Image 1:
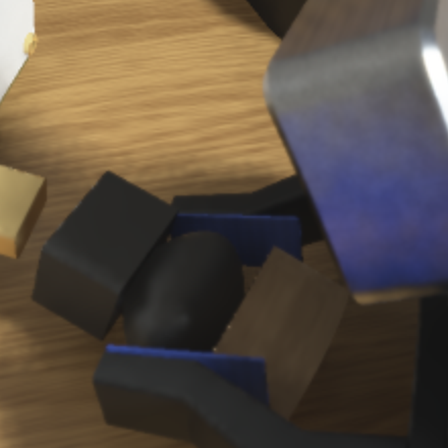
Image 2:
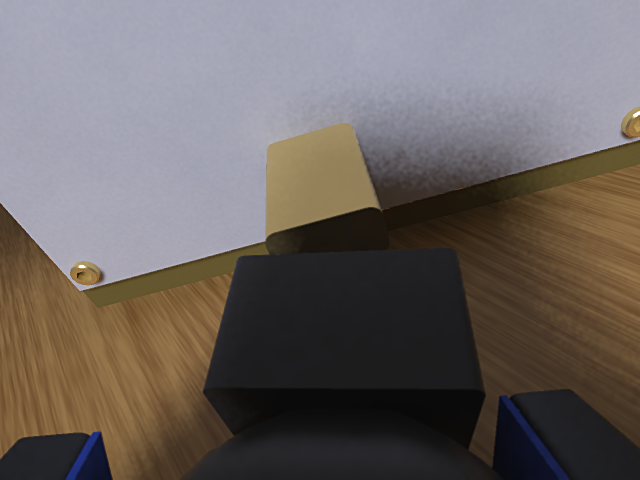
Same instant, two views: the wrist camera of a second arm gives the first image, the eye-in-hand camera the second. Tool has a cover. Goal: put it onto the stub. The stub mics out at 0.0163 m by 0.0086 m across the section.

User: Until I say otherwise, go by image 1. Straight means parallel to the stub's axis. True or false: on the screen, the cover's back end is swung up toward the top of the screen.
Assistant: False

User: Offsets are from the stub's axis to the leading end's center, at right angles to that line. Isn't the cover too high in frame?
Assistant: No

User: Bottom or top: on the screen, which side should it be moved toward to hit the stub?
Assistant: top

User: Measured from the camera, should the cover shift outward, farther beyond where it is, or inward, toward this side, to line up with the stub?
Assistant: Inward

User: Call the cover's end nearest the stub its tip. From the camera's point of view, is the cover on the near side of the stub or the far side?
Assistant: The far side.

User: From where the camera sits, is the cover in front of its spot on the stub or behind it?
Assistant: behind
